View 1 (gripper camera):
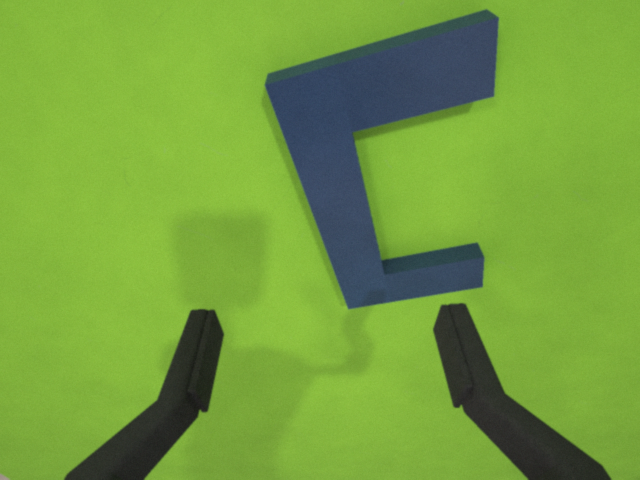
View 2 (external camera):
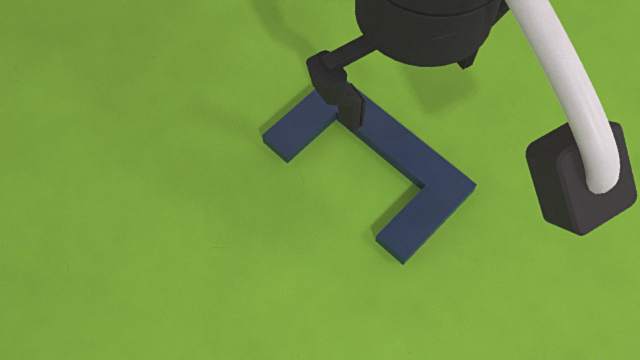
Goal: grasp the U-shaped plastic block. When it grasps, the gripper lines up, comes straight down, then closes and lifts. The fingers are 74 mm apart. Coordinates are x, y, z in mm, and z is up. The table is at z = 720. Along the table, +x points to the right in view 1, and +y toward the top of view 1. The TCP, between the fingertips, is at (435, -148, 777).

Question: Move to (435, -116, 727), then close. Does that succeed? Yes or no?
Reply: Yes

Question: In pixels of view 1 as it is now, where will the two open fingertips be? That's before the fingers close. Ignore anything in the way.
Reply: (229, 162) and (423, 156)

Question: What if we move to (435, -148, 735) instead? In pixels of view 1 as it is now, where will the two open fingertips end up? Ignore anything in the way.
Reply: (238, 238) and (412, 233)

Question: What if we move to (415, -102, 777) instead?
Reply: (106, 218) and (397, 210)
